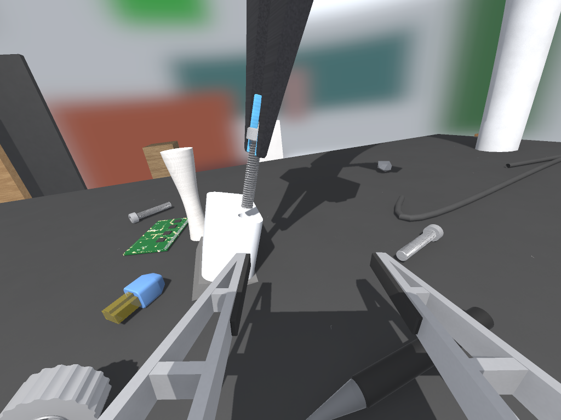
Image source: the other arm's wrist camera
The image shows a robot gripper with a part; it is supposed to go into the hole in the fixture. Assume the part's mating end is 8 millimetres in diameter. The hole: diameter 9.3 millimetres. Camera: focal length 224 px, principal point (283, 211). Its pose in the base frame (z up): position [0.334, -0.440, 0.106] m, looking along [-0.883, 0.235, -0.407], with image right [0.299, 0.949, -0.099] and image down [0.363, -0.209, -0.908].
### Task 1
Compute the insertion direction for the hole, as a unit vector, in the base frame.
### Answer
[0.00, -0.30, -0.95]
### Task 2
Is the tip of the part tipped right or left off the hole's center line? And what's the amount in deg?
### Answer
0°
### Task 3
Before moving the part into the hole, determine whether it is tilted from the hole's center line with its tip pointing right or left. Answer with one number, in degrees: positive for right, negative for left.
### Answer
0
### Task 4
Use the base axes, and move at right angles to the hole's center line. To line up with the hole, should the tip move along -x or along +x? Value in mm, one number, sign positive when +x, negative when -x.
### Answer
0
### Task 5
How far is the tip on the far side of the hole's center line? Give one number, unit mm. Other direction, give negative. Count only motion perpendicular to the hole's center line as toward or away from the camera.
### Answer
0
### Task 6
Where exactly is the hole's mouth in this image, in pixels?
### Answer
(245, 215)
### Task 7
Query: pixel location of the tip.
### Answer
(246, 207)
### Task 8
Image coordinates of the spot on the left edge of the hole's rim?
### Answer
(238, 214)
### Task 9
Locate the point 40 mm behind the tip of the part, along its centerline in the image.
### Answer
(255, 145)
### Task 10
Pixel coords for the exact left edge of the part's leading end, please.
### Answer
(241, 206)
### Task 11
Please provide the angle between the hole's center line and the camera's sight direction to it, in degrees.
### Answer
69°
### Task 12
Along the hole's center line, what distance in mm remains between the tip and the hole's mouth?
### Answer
6 mm
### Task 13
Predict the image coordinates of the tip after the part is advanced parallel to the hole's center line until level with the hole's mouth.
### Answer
(245, 215)
